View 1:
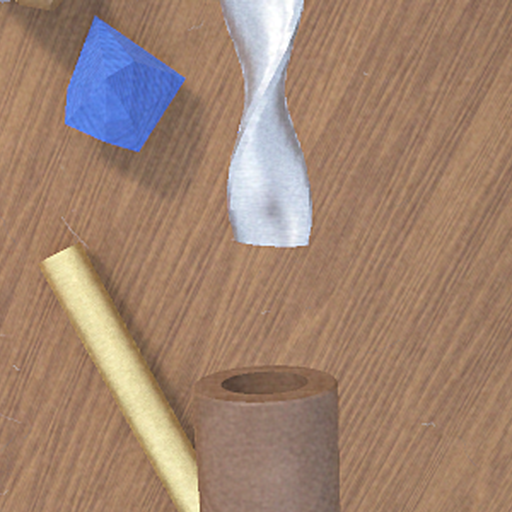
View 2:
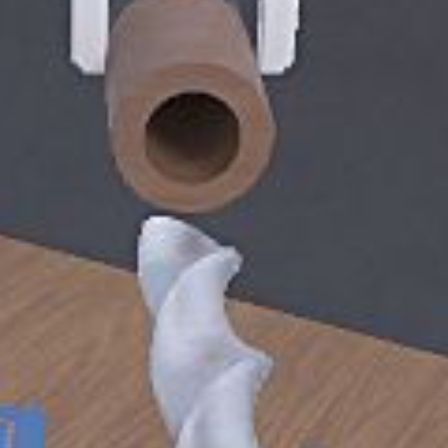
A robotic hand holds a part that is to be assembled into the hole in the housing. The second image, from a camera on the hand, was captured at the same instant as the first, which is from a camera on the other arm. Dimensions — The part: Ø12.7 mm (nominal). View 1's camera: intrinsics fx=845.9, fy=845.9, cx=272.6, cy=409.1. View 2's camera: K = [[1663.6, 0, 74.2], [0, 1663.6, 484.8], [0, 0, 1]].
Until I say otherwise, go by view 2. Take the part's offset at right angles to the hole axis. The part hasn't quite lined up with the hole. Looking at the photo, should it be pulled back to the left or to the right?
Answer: It should be pulled back to the right.
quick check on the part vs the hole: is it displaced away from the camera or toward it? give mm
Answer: away from the camera, 6.4 mm
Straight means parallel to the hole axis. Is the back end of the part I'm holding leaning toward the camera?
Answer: Yes.
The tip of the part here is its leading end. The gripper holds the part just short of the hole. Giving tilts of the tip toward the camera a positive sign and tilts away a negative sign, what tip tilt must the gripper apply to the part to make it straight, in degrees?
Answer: +5°
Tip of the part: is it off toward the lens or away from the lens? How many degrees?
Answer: Away from the lens, 5°
